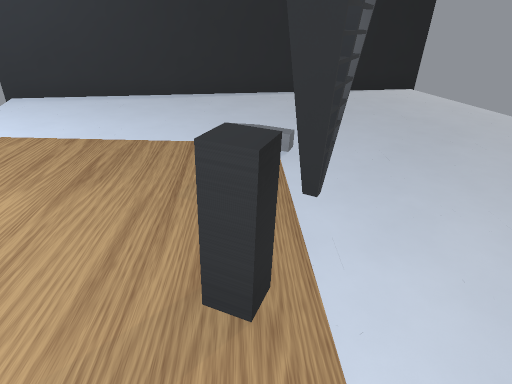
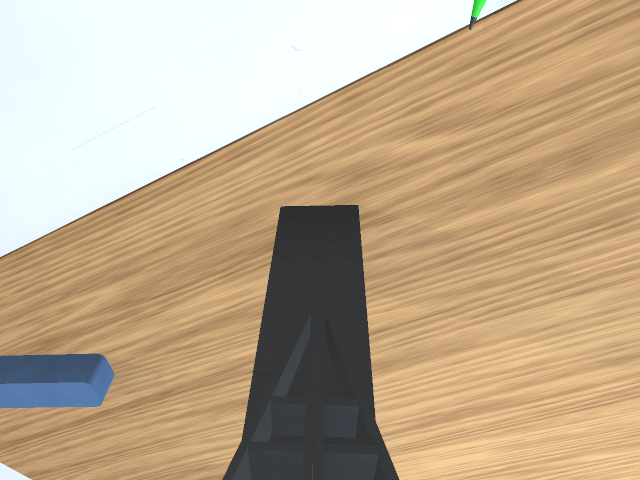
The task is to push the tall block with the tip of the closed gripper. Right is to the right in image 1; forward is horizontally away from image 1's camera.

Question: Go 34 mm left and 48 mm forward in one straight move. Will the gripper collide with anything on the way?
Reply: Yes
